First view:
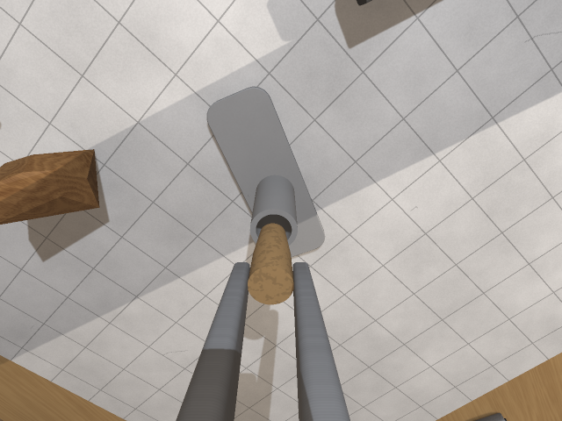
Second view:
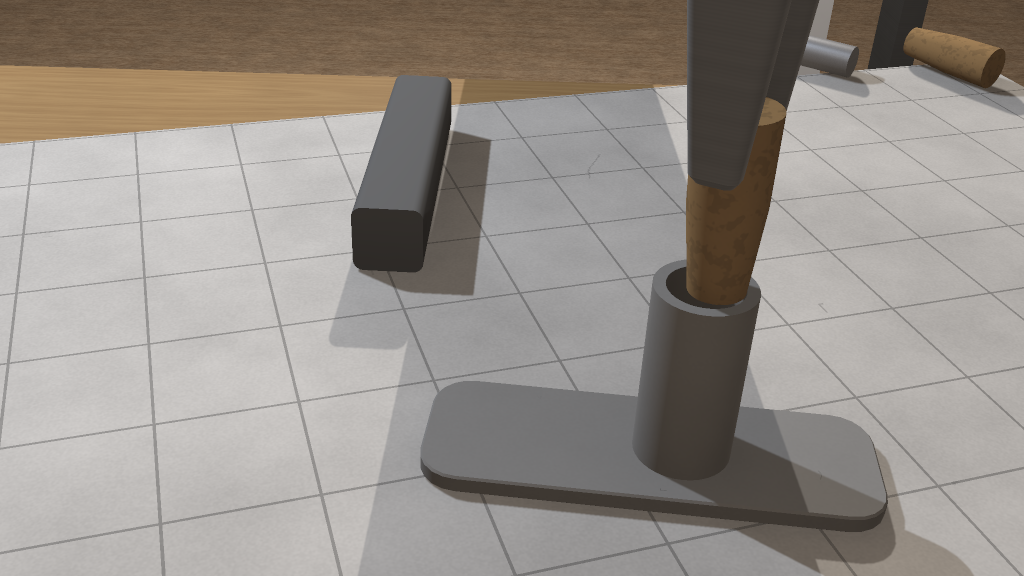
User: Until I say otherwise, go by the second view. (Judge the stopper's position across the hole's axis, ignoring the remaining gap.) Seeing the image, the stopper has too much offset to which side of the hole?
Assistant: The right
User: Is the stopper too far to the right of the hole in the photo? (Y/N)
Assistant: Y
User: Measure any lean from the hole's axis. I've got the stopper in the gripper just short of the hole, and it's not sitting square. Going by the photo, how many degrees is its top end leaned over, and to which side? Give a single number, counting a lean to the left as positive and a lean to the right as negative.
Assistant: 2°
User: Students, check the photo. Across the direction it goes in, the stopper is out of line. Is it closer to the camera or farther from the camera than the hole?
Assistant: Closer
